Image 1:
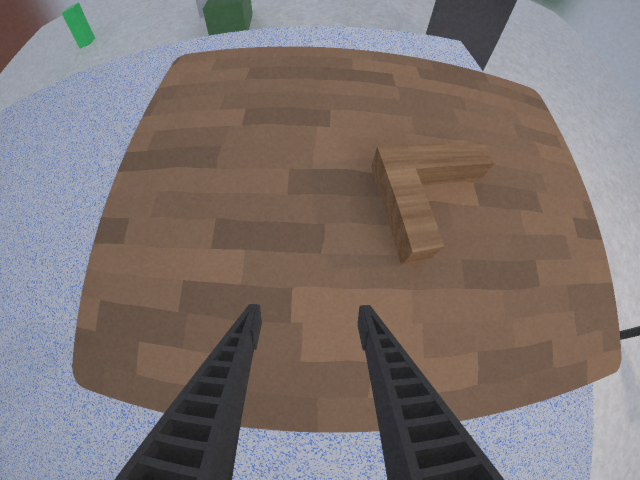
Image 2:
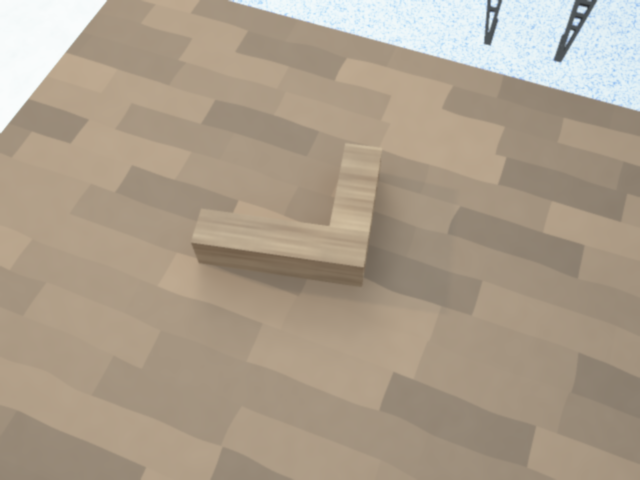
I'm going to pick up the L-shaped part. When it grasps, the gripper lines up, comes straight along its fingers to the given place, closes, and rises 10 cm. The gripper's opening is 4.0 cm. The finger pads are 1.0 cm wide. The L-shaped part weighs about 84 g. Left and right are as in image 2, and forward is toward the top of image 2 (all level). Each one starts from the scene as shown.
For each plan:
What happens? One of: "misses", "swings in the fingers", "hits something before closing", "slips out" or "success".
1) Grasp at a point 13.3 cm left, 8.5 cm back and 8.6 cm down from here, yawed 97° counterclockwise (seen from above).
hits something before closing
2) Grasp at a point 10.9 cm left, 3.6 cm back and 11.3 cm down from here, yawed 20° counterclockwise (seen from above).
hits something before closing
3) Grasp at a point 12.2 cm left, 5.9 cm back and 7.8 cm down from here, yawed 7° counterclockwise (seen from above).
hits something before closing
